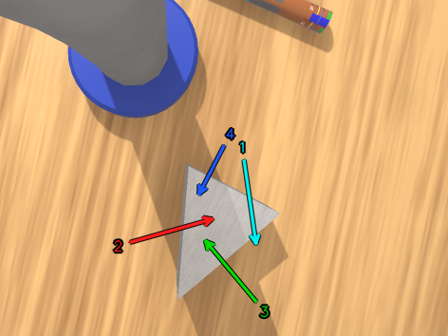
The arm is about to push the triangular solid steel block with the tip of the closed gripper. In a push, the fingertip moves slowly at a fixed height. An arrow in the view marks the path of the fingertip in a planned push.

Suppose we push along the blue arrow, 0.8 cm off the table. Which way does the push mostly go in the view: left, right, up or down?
down

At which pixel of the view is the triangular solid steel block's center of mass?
(212, 220)

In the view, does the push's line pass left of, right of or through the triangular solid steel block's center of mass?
Left of it

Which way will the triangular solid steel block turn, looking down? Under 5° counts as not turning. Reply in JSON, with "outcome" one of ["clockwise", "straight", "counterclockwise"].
{"outcome": "counterclockwise"}
